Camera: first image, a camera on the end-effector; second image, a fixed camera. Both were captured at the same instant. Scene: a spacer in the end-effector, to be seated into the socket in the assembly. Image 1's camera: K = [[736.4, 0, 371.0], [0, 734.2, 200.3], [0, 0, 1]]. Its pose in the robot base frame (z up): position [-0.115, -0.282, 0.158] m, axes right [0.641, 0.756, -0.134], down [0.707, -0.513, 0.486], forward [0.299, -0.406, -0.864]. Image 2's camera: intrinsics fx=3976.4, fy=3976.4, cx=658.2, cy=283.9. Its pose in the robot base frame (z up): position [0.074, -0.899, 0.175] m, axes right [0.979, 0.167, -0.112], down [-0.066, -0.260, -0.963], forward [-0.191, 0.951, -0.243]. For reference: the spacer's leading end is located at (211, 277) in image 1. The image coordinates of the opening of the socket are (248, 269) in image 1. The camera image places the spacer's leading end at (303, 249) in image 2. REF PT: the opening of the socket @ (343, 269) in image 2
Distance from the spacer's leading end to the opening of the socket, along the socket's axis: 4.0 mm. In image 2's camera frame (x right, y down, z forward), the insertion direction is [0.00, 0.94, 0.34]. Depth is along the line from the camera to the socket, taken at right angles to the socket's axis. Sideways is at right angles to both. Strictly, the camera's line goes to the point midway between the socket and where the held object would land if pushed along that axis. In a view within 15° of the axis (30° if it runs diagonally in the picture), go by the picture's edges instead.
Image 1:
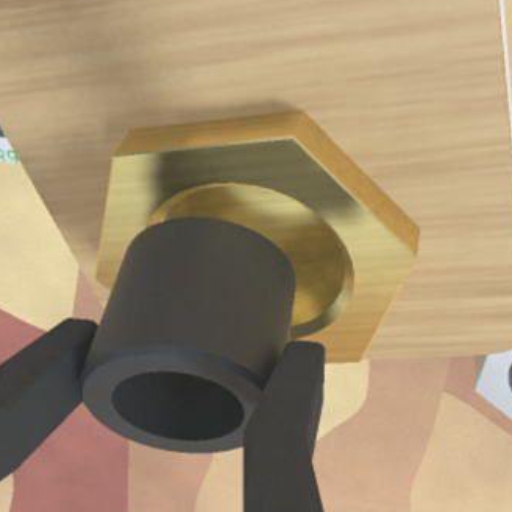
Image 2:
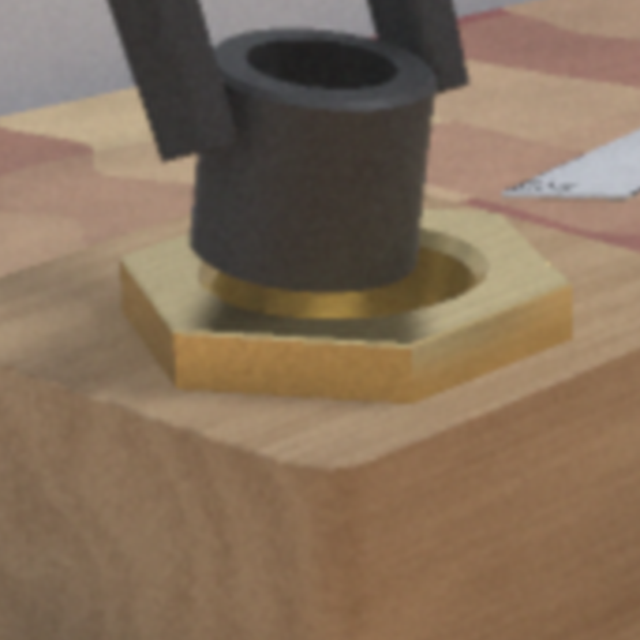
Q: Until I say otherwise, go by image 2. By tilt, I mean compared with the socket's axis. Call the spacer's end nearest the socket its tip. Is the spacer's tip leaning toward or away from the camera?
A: It's leaning away from the camera.

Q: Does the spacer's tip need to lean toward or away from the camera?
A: It needs to lean toward the camera.

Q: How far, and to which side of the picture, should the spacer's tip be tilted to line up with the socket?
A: 7° to the right

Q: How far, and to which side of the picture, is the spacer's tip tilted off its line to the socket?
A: 7° to the left

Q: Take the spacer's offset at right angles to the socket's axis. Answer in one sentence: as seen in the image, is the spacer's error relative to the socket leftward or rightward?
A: Its error is leftward.

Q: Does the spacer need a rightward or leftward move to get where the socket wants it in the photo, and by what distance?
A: Rightward, 5.7 mm

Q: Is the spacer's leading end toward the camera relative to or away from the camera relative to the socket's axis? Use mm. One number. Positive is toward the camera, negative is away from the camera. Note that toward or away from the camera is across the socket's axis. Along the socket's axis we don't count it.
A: 2.5

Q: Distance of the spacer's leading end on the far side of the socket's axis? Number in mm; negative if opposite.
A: -2.5
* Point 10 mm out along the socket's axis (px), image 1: (235, 306)
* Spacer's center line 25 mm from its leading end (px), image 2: (319, 83)
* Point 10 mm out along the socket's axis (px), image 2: (341, 202)
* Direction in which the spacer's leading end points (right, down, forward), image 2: [-0.13, 0.92, 0.36]
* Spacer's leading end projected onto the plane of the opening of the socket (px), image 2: (304, 276)
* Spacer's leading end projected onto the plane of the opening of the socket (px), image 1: (216, 262)
